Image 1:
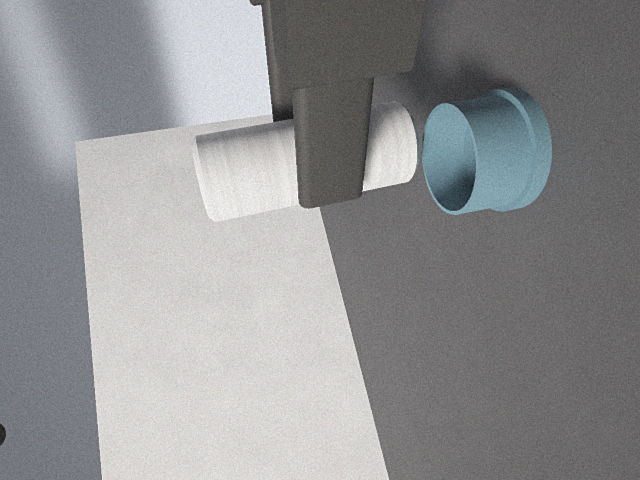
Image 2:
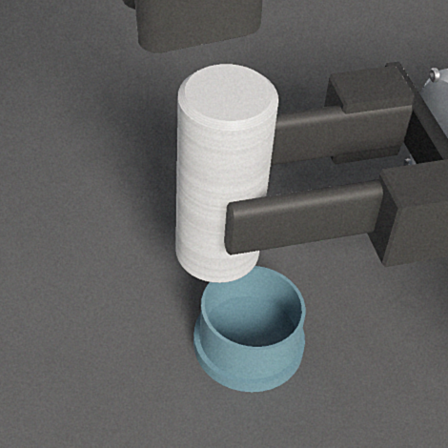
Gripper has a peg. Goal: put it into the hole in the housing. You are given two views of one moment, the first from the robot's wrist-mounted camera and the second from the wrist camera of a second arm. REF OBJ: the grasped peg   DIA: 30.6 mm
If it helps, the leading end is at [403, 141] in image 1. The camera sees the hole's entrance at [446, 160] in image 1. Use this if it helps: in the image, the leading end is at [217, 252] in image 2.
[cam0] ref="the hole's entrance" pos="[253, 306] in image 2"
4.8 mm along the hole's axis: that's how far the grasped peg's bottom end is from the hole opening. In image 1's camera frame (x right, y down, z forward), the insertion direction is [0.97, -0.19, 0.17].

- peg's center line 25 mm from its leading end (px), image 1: [341, 153]
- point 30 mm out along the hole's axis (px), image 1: [362, 175]
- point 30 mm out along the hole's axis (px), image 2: [260, 250]
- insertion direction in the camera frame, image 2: [-0.03, 0.72, 0.70]
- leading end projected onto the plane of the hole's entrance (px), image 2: [216, 260]
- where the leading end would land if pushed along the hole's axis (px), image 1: [415, 140]
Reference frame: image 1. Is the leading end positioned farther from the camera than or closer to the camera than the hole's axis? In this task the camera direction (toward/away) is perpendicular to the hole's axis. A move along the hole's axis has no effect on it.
farther
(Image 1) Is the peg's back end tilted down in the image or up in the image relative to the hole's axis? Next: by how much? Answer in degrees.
2 degrees down
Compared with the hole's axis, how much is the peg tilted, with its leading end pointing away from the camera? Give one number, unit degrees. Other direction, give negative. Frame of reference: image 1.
1
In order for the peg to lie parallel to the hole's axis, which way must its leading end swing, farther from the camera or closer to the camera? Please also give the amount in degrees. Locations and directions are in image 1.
1 degree closer
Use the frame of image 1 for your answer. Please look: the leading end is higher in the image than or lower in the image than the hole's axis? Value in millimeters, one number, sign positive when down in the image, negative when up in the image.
-9.0
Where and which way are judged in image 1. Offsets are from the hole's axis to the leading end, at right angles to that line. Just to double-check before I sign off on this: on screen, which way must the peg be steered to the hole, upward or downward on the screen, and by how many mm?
Downward, 9.0 mm
